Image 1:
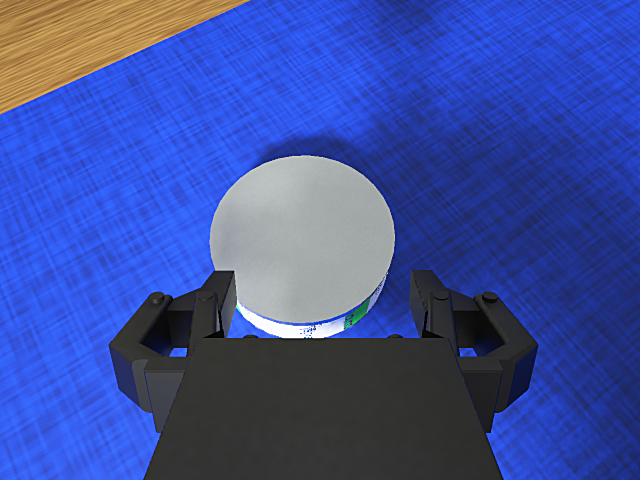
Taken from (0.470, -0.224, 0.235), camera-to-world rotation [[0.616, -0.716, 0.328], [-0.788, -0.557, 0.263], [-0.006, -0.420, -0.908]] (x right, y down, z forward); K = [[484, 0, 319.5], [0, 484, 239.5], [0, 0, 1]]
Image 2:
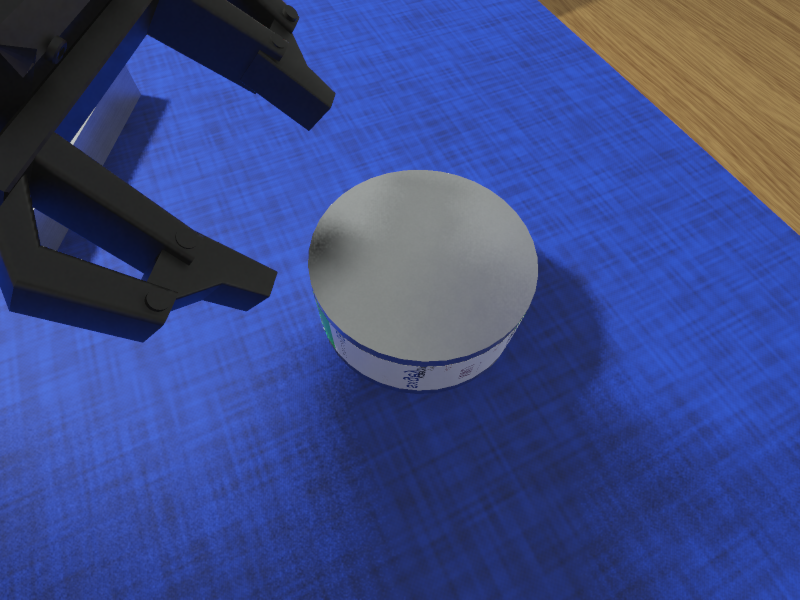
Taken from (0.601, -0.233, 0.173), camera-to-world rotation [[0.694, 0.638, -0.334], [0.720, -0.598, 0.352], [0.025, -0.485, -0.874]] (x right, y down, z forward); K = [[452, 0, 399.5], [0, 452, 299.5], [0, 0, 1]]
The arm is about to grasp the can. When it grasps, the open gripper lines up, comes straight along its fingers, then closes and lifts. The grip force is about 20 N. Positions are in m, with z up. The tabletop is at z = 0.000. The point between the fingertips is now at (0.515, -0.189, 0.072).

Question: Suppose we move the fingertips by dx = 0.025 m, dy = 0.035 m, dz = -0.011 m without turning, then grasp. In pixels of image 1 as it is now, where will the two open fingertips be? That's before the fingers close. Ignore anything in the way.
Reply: (218, 202) and (368, 202)

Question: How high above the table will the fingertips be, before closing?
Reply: 0.061 m

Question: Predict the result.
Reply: The fingers miss it, and close on air.
